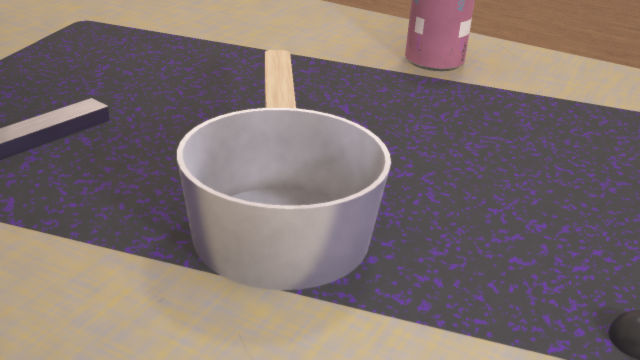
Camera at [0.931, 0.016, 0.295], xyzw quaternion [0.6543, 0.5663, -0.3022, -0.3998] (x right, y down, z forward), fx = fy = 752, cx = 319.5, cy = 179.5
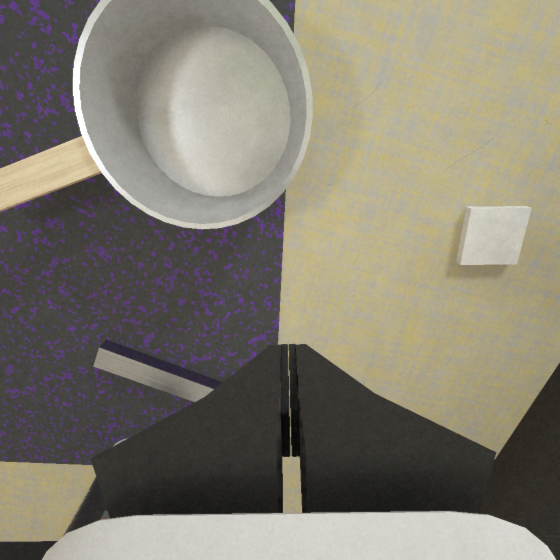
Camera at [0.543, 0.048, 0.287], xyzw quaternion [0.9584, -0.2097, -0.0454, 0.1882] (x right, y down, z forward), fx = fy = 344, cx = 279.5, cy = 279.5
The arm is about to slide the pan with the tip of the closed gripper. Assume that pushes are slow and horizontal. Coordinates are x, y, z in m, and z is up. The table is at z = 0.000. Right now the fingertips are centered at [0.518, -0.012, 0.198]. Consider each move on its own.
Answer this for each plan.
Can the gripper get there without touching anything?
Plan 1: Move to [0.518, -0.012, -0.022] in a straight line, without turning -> No
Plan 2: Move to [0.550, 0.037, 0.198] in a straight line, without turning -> Yes
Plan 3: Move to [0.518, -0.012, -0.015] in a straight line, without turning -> No
